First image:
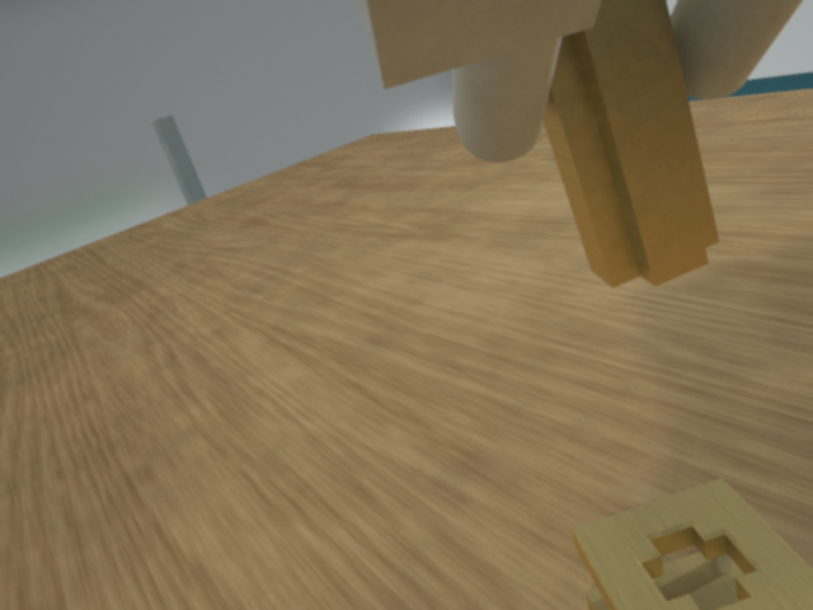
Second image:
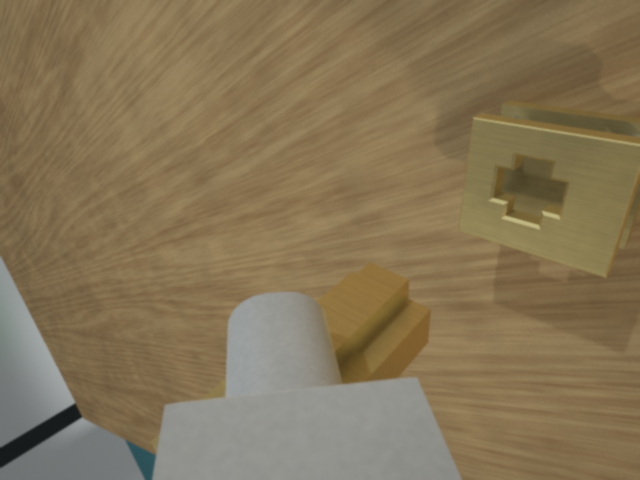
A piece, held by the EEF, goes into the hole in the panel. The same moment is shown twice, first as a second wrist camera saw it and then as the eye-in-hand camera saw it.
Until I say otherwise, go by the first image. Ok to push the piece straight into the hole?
Not yet. Tilt the piece's tail end 6.6° right and 3.3° farther from the camera, pivoting on its tip. Turn it 2.1° counterclockwise, as seen from its tail end. Shift the piece 1.0 mm right. Then push it straight in.
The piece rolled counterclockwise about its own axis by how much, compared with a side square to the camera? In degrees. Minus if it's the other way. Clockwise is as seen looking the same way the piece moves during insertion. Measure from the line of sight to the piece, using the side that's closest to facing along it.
21.3
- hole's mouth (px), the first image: (696, 563)
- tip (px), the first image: (652, 256)
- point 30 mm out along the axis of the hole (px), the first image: (683, 455)
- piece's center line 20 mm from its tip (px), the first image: (622, 147)
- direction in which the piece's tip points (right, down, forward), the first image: [0.39, 0.84, 0.38]
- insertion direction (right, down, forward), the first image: [0.27, 0.88, 0.38]
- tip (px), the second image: (388, 305)
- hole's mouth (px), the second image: (526, 191)
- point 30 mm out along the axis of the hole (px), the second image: (483, 226)
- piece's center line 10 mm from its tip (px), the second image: (359, 335)
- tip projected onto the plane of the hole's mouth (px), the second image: (525, 194)
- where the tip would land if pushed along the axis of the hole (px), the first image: (691, 564)
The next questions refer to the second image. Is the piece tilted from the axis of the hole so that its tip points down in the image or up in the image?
up
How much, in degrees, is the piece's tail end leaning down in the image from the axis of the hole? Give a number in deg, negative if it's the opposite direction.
7.4
